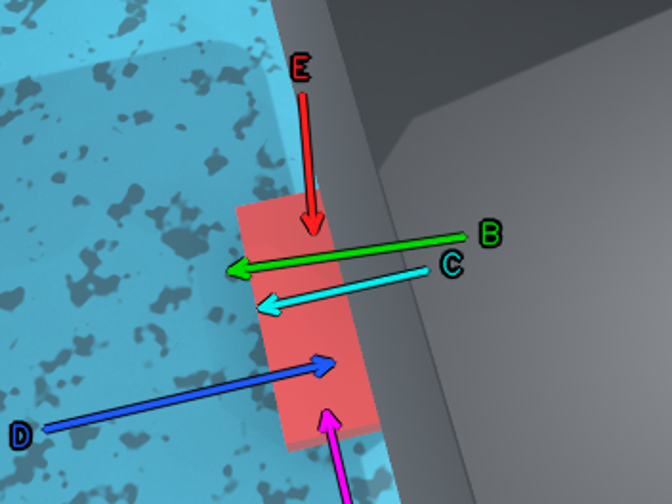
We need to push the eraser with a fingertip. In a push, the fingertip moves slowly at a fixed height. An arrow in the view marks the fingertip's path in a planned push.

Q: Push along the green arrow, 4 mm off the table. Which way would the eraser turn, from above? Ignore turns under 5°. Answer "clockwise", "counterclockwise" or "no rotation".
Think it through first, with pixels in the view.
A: The push goes from (463, 236) to (231, 270).
In the view, it goes mostly left.
The center of mass is at (308, 315).
The push's line passes above the center of mass.
Pushing left, above the center of mass, turns it counterclockwise.
Answer: counterclockwise
